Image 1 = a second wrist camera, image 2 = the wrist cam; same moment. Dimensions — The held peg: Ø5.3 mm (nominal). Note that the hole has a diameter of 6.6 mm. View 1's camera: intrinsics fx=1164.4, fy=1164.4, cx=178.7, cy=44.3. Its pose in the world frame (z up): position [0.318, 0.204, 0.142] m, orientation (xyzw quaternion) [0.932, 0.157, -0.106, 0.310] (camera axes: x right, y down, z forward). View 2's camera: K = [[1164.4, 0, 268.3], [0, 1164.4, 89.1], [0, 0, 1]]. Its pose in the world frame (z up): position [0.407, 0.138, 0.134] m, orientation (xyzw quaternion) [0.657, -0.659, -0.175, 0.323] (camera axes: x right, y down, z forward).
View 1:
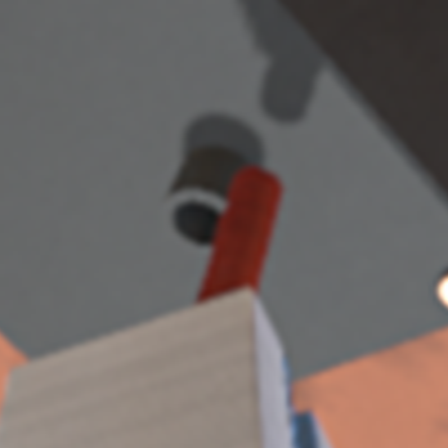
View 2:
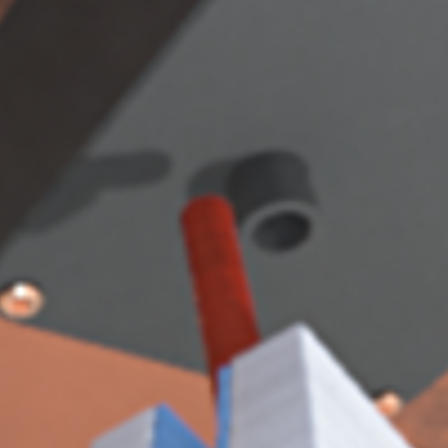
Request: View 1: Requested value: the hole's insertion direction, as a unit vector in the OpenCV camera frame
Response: [0.29, -0.55, 0.78]

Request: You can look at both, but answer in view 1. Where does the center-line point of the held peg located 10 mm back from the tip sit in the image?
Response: (238, 254)

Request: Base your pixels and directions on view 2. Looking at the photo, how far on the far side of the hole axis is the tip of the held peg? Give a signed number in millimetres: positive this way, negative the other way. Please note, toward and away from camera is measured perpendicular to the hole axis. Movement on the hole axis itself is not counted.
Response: -6.0

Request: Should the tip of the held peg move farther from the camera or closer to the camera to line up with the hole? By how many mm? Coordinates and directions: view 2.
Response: 6.0 mm farther

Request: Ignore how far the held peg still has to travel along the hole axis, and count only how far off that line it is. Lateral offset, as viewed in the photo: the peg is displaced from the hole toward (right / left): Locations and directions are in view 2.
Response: Left

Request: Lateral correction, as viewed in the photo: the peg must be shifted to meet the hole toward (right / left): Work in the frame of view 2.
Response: Right

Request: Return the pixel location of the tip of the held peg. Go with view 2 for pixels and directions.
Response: (204, 214)

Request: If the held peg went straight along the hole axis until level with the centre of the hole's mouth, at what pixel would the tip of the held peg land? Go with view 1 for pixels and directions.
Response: (258, 184)

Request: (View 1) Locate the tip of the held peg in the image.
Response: (258, 186)

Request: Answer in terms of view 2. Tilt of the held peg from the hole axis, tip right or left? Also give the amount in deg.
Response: 0°

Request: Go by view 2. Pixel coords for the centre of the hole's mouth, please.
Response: (282, 232)

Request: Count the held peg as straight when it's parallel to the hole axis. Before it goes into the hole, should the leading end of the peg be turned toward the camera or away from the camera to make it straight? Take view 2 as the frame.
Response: toward

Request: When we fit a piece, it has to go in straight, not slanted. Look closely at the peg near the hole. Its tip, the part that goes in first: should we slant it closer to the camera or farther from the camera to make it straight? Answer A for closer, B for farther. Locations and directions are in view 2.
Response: A

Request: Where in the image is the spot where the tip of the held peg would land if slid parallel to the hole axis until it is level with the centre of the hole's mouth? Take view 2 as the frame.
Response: (204, 212)

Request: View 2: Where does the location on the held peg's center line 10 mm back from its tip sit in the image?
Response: (220, 287)

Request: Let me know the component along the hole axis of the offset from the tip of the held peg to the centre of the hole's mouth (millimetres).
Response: 0.3

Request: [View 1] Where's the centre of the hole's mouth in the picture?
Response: (200, 223)
